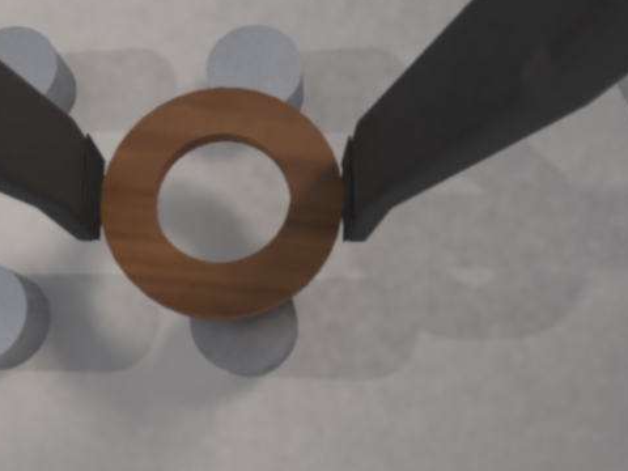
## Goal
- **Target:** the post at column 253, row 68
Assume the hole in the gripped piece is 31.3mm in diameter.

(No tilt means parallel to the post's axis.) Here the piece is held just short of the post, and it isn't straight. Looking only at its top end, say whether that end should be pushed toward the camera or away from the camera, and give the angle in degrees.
Toward the camera, 2.0°
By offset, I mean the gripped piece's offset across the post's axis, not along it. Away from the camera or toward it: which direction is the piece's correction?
Away from the camera.
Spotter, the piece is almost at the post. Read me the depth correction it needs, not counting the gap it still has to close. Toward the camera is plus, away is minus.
-38.3 mm
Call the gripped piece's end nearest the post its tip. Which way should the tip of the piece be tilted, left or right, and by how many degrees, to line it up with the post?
Right, 2.4 degrees
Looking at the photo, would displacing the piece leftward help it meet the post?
No
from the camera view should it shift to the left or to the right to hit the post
to the right
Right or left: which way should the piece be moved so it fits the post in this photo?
right
